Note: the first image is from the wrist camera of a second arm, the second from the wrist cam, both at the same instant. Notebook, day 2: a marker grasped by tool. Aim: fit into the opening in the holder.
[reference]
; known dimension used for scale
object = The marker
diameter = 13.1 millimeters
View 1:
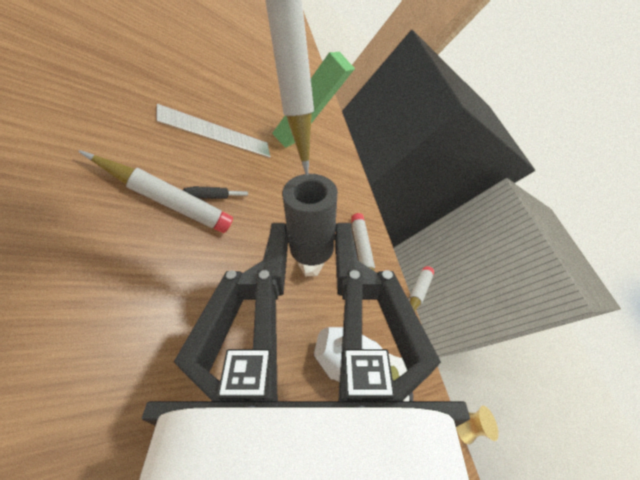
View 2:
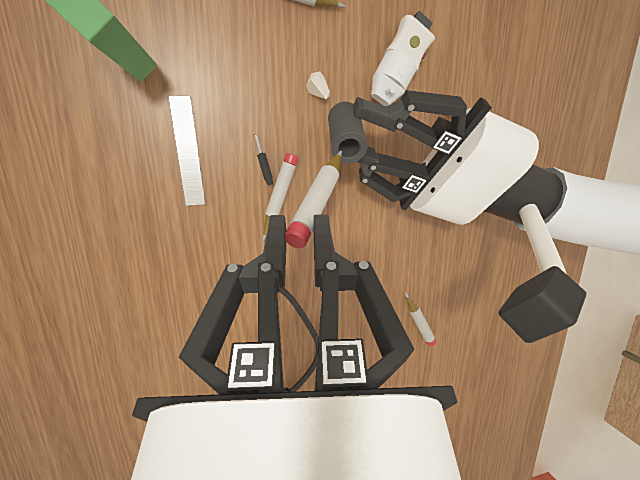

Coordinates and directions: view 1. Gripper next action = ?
Tilt the marker's rear end 5 degrees right and 20 degrees towards the camera, pivoting on its leading end. Move the marker 1.1 mm right and 6.7 mm towards the camera. Then guide it straight in.
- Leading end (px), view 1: (306, 174)
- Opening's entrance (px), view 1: (309, 191)
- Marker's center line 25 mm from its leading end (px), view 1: (299, 119)
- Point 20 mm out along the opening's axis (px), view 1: (308, 156)
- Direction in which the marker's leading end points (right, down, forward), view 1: [0.10, 0.84, 0.53]
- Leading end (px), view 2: (341, 151)
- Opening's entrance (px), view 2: (349, 148)
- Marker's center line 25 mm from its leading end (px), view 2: (330, 171)
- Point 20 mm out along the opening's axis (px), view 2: (352, 165)
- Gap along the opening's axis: 4.7 mm
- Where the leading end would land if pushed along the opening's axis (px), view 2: (340, 147)
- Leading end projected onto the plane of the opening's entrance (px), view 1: (307, 181)
